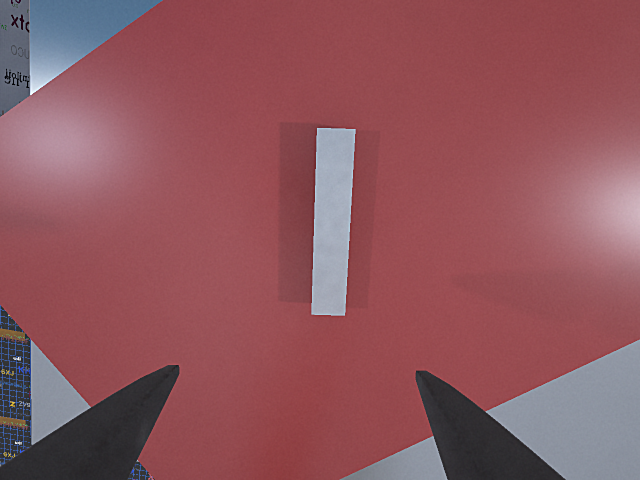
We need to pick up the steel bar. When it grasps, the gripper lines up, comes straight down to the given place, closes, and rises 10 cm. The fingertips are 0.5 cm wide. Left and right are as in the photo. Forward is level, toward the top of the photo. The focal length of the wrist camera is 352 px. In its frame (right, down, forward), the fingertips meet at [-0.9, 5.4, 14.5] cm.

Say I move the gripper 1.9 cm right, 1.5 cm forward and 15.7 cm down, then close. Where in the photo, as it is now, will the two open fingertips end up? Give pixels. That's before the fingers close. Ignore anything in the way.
[273, 239] and [389, 242]

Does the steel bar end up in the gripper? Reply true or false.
true
